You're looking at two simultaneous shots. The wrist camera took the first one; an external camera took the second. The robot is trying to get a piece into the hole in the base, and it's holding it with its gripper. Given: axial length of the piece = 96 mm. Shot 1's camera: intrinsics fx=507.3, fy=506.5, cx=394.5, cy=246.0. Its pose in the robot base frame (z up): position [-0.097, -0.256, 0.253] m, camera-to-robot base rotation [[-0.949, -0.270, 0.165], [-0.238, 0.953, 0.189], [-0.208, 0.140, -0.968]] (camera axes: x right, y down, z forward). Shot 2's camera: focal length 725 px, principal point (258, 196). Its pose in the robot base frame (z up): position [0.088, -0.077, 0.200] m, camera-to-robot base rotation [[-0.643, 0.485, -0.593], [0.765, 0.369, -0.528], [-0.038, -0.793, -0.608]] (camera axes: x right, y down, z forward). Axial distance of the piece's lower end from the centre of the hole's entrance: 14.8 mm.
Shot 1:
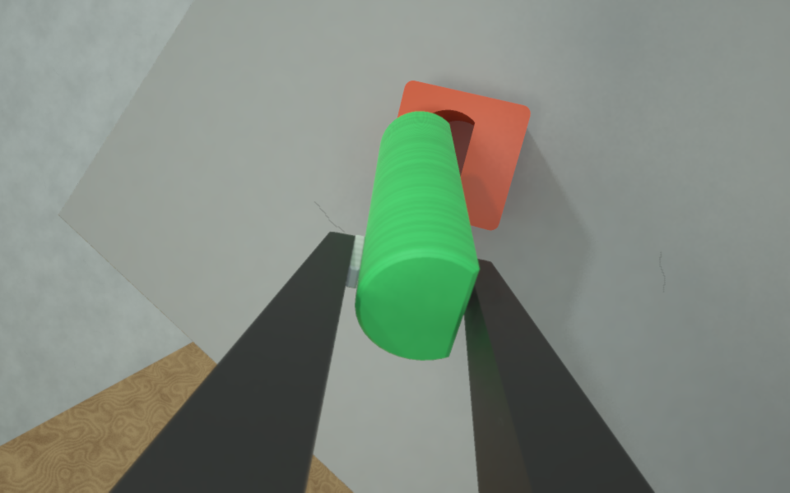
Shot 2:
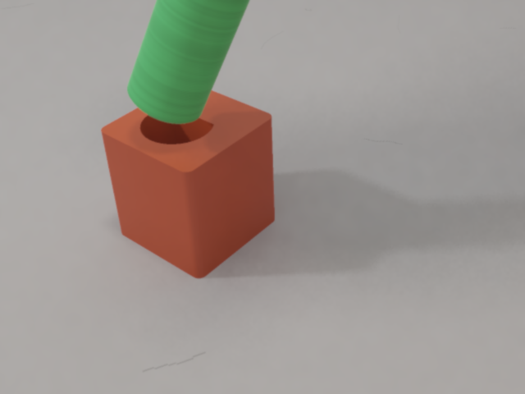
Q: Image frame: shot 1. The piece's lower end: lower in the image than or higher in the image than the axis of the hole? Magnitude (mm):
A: Lower, 1.2 mm
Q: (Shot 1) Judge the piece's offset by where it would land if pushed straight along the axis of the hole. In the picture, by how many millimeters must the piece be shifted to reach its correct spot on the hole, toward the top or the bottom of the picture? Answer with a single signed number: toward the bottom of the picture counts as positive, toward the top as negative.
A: -1.2 mm
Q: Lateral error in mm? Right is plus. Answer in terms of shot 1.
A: -8.2 mm
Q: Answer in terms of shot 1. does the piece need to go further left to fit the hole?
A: no
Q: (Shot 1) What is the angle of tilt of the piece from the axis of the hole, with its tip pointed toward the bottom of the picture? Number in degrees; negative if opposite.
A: -22
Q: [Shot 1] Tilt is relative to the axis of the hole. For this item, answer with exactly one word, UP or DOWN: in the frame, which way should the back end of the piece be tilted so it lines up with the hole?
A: UP
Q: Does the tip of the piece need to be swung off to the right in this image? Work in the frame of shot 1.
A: Yes.
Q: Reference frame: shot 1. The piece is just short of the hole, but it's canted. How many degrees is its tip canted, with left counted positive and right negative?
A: +9°
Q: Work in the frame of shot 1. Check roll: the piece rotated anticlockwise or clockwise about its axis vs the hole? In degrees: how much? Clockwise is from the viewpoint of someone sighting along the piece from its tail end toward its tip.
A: 0°
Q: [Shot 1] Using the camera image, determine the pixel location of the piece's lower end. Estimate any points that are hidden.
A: (419, 149)
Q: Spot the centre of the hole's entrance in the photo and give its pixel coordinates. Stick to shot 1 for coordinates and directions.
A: (446, 147)
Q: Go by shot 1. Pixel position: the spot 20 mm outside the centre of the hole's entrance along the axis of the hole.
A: (439, 145)
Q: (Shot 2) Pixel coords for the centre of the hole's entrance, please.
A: (177, 123)
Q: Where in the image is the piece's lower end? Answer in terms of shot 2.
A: (164, 101)
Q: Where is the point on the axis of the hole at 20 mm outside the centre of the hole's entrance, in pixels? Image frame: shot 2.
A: (171, 78)
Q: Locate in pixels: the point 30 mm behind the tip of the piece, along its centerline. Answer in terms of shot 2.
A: (190, 31)
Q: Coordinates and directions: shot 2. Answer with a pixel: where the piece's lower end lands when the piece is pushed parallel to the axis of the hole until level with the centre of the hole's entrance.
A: (168, 135)
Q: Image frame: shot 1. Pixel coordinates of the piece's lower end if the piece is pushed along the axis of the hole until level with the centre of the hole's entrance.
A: (425, 151)
